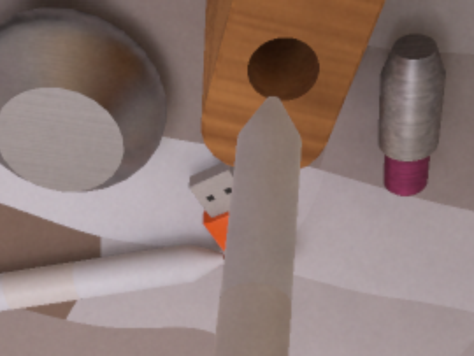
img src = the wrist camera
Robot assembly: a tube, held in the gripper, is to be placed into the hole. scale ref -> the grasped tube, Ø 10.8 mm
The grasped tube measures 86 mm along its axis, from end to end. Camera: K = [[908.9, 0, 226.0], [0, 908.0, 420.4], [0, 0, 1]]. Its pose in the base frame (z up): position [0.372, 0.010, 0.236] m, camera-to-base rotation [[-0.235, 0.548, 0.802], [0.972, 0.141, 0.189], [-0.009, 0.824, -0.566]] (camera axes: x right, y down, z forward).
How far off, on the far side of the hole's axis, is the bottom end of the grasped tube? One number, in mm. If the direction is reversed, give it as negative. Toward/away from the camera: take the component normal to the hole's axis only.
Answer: -2
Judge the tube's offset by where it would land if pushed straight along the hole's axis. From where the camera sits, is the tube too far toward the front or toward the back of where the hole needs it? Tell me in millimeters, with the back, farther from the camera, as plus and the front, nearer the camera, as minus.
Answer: -2 mm
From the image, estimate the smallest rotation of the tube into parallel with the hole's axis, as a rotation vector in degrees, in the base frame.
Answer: [-3, -7, 0]
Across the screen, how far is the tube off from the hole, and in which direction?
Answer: 2 mm to the left
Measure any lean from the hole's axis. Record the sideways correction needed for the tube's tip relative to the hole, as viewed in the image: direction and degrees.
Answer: Left, 4.8°
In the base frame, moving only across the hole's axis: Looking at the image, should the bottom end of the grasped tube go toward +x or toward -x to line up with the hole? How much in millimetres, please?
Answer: 2 mm +x
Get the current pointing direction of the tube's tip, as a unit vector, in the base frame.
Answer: [-0.11, 0.05, -0.99]
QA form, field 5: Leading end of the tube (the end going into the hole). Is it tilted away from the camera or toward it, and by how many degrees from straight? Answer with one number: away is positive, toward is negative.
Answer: -5.3°
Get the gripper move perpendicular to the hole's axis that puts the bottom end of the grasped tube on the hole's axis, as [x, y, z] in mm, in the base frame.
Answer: [1.5, 2.6, 0.0]
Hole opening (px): (283, 70)
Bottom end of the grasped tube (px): (272, 102)
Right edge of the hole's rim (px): (319, 67)
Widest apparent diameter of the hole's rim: 72 px
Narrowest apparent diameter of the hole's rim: 63 px
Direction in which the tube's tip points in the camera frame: [0.09, -0.87, 0.48]
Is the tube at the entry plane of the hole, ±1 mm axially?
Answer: No
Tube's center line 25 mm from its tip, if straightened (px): (276, 202)
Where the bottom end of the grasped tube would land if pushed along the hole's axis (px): (271, 59)
